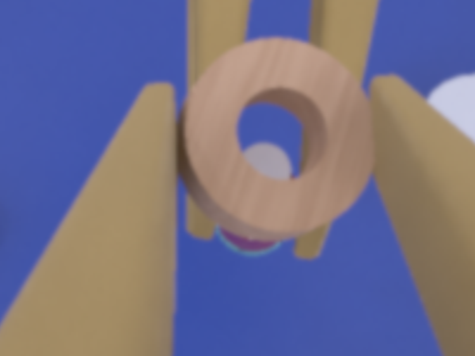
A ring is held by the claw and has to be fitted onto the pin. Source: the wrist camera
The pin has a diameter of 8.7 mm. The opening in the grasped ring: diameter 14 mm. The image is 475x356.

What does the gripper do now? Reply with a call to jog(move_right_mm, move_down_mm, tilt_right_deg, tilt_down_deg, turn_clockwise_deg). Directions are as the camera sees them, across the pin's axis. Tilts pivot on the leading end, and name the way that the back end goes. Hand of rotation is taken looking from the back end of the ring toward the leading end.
jog(0.0, 2.3, -12, 2, 0)
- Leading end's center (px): x=265, y=146
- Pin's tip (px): x=263, y=169
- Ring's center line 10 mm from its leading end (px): x=282, y=133
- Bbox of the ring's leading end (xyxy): [173, 56, 355, 241]
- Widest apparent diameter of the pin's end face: 54 px
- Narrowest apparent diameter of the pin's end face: 53 px
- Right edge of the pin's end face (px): x=290, y=170
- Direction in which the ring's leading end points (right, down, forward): [-0.21, 0.28, 0.94]
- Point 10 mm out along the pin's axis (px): x=266, y=159
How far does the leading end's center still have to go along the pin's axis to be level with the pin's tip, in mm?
Can't tell exactly when looking along the axis: about 3 to 24 mm. A look from the side would help.
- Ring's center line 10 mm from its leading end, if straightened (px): x=268, y=135
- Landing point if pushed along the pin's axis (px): x=263, y=155
